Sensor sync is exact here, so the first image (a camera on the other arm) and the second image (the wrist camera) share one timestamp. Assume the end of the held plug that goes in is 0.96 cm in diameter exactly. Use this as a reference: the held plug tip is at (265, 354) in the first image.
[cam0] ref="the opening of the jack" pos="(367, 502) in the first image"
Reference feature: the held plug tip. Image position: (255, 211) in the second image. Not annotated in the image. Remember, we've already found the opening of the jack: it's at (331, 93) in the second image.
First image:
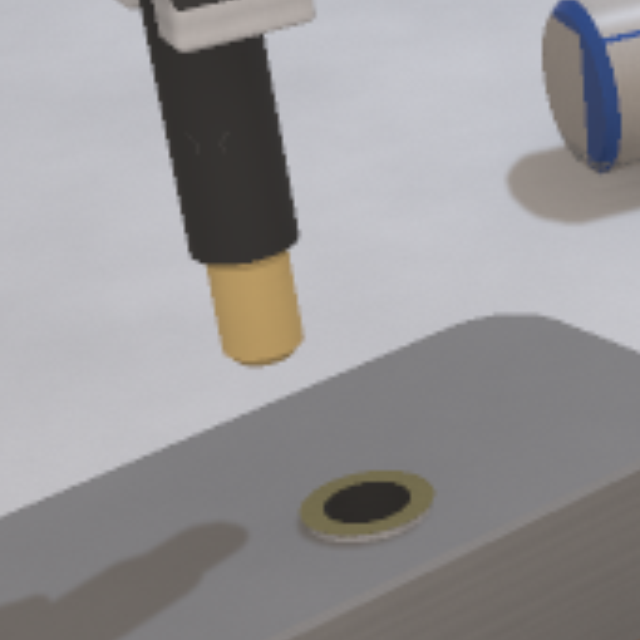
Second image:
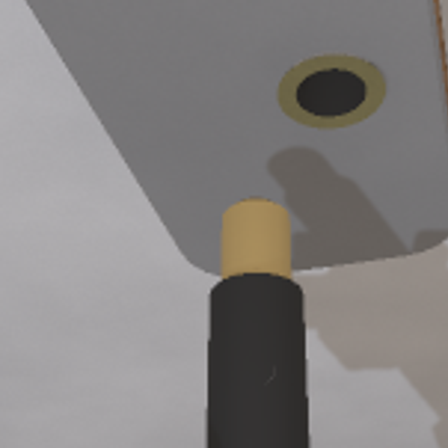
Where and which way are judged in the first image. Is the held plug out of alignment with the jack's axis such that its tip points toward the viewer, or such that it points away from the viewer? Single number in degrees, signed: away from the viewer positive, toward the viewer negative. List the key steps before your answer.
If it were straight, the held plug would be seen about 67° from end-on
It's seen about 67° from end-on
Its back end leans 67 - 67 = 0°
Answer: 0
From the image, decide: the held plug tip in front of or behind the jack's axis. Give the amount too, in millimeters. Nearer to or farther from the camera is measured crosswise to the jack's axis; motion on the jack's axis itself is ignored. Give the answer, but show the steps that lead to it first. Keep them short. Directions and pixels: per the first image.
The first image: tip at (265, 354), jack at (367, 502)
The second image: tip at (255, 211), jack at (331, 93)
Let g be the gap along the axis, d the offset away from the first image's camera, and s the offset to the right in the first image
s ≈ -8.6 mm
In the first image it looks 19.1 mm out along the axis: 0.89 g + 0.45 d + 0.01 s = 19.1
In the second image it looks -11.8 mm across the axis (right is positive): -0.93 d + 0.36 s = -11.8
Solving: g = 16.8 mm, d = 9.4 mm
Answer: behind, 9.4 mm
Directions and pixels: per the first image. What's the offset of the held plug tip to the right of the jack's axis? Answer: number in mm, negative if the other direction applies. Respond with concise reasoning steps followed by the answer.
Tip at (265, 354), jack at (367, 502)
Gap along the axis ≈ 16.7 mm
Pushed straight in, it lands at (289, 480)
Its miss has a component of 72.7 px to the left
Scale that way ≈ 8.48 px/mm
Offset = 72.7 / 8.48 = 8.6 mm
Answer: -8.6
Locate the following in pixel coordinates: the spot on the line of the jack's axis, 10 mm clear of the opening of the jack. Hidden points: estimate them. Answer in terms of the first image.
(353, 426)
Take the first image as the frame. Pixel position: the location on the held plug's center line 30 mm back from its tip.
(219, 110)
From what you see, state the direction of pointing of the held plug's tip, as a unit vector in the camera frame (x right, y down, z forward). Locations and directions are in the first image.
[0.12, 0.89, 0.44]
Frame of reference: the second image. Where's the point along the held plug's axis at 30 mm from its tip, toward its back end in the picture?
(257, 407)
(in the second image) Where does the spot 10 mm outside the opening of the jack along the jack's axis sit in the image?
(334, 147)
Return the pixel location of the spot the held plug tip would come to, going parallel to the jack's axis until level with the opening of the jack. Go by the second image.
(255, 120)
